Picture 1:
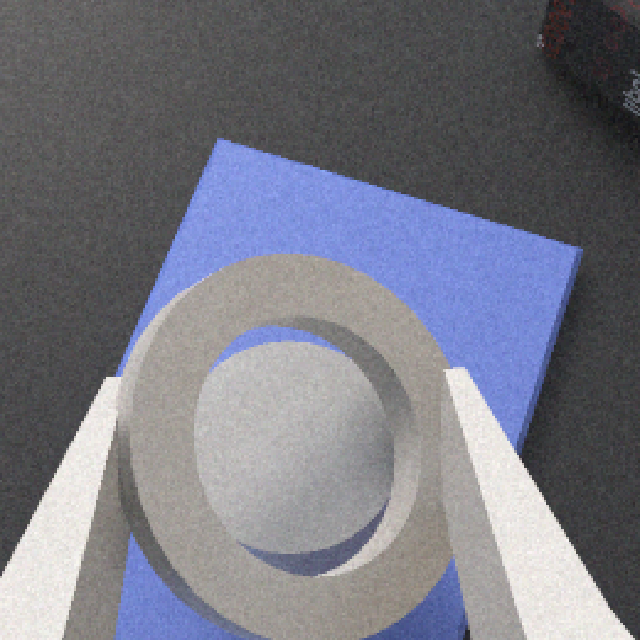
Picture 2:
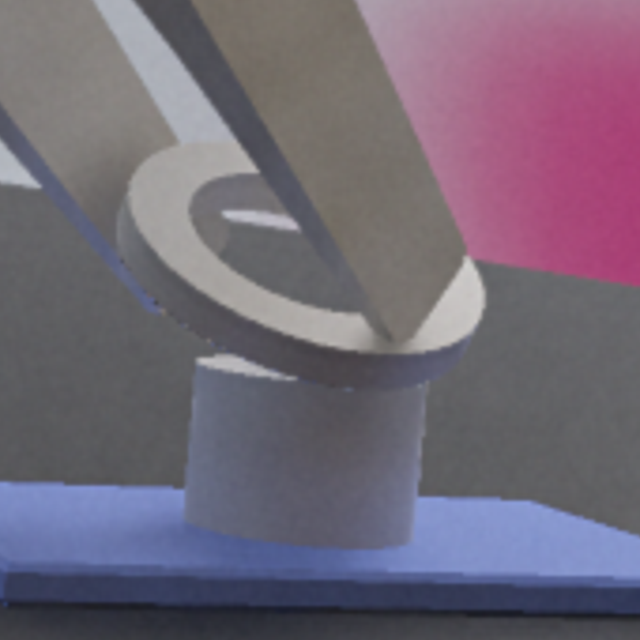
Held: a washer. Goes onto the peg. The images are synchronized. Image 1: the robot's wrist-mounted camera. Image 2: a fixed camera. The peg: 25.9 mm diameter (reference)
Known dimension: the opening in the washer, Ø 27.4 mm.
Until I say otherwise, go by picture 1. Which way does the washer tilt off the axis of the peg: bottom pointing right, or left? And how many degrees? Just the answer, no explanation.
29 degrees left

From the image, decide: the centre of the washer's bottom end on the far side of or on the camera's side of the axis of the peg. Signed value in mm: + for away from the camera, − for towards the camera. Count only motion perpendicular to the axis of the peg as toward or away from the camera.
-4

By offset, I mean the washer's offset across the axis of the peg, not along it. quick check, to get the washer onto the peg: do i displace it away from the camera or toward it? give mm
away from the camera, 4 mm

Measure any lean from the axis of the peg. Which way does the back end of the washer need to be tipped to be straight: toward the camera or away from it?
The back end needs to be tipped away from the camera.

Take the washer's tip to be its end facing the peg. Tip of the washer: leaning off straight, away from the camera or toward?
Away
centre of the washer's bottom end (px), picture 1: (287, 450)
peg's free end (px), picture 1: (288, 444)
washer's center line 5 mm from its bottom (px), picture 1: (311, 444)
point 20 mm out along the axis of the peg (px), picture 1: (290, 382)
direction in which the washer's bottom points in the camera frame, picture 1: [-0.43, 0.20, 0.88]
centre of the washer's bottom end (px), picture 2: (291, 279)
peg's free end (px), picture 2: (310, 371)
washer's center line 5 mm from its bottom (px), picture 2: (306, 242)
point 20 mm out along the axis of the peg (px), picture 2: (326, 194)
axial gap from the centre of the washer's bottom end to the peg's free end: 10 mm
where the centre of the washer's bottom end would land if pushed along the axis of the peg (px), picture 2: (283, 370)
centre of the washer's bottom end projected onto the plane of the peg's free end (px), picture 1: (287, 478)

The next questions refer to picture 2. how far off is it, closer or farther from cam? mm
closer, 3 mm

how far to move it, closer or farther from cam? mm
farther, 3 mm
